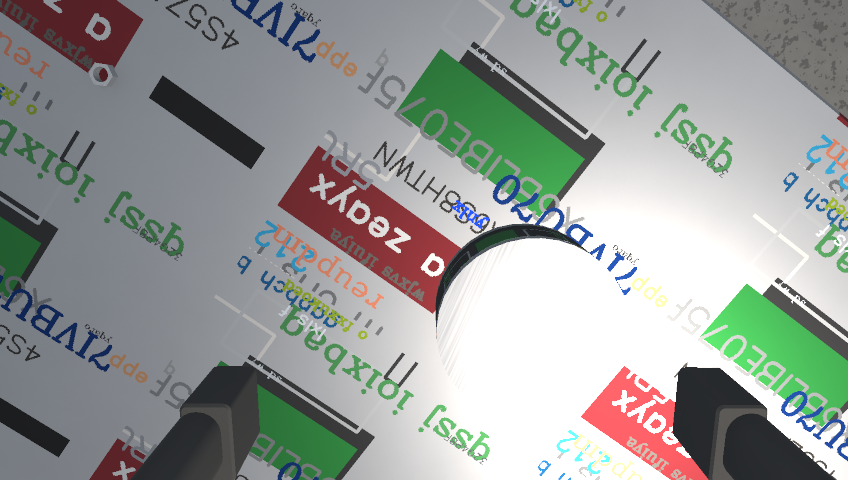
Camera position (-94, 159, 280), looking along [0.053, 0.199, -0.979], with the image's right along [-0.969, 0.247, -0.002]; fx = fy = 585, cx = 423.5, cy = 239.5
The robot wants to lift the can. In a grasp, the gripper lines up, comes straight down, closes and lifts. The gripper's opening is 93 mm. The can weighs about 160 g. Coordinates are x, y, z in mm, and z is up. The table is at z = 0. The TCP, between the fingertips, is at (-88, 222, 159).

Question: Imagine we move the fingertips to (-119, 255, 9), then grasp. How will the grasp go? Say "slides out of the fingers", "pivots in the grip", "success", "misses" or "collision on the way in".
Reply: success
